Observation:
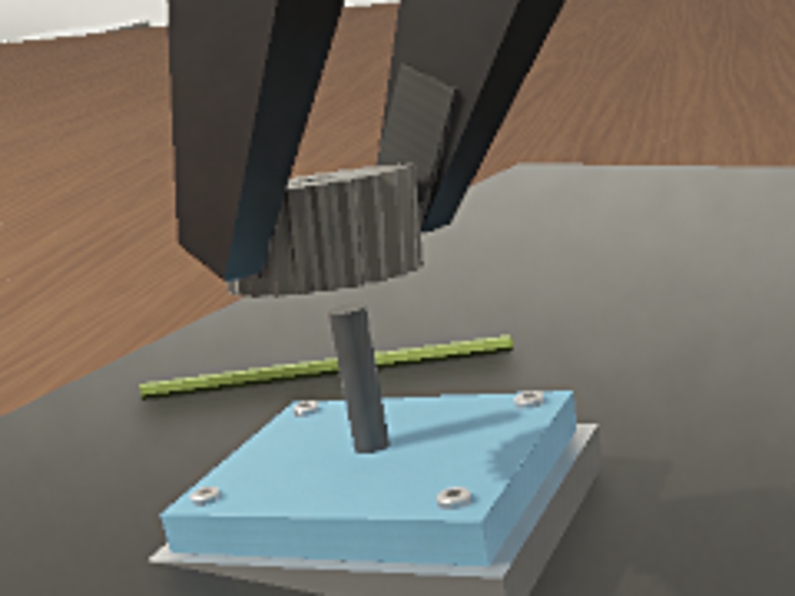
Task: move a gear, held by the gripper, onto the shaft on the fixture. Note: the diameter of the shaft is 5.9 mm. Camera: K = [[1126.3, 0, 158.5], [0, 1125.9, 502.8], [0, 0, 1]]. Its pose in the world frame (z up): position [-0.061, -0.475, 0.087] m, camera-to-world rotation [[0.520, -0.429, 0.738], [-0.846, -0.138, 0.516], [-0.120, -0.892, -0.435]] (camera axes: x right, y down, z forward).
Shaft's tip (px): [346, 308]
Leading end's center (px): [323, 278]
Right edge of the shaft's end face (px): [365, 304]
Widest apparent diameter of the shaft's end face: 38 px
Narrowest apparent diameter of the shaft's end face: 9 px
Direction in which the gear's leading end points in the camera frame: [0.15, 0.94, 0.30]
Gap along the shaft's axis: 10 mm
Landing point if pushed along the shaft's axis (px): [336, 346]
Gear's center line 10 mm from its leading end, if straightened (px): [310, 204]

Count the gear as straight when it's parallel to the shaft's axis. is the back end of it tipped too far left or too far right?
right

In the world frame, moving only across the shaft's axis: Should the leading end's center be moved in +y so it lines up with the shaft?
Yes

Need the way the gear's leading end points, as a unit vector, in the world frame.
[-0.10, -0.10, -0.99]

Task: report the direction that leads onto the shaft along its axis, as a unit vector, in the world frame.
[0.00, -0.14, -0.99]

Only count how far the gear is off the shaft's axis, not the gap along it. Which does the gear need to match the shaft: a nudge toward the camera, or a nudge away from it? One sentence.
It needs a nudge away from the camera.
